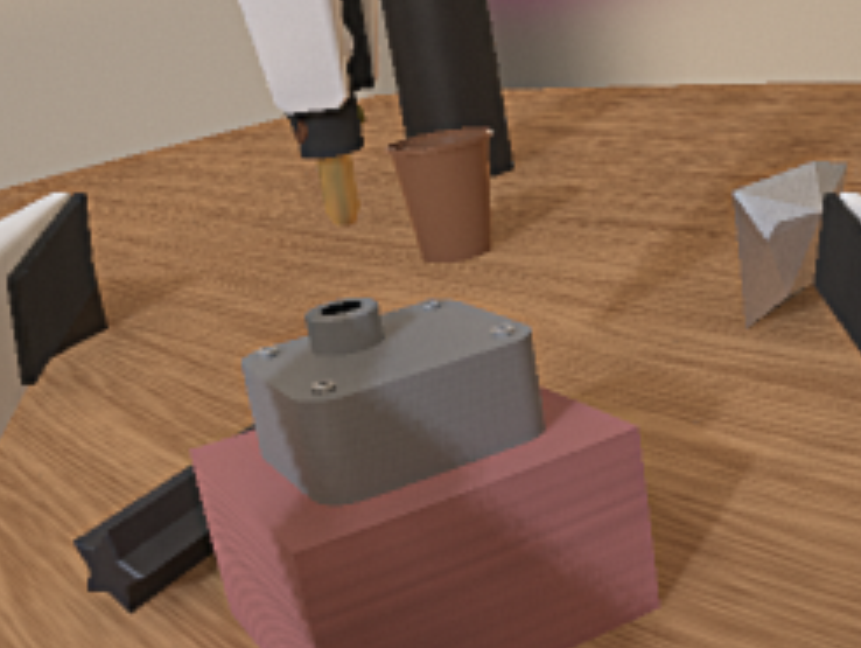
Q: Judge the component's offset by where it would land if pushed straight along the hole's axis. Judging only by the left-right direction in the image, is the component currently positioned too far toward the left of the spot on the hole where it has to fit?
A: No
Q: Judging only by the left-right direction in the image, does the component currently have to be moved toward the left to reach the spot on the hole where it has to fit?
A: Yes
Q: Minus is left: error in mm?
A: 4 mm
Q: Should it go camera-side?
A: Yes.
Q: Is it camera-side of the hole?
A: No.
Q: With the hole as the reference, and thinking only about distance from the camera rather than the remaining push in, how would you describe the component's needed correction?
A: Closer to the camera
